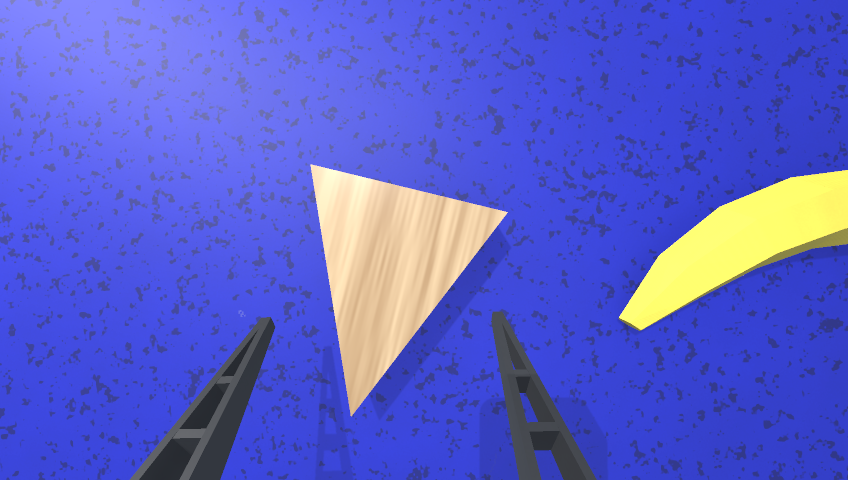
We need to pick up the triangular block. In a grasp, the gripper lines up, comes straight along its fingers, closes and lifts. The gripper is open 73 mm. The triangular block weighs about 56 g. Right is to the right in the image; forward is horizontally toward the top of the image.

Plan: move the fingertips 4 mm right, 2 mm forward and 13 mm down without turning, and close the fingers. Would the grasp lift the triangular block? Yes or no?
No

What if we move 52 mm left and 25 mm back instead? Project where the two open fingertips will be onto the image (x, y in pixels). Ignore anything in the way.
(117, 396) and (334, 391)

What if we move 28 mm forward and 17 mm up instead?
(247, 235) and (501, 227)

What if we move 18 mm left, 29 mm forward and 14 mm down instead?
(243, 237) and (436, 232)

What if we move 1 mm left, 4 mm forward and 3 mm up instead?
(268, 310) and (491, 304)
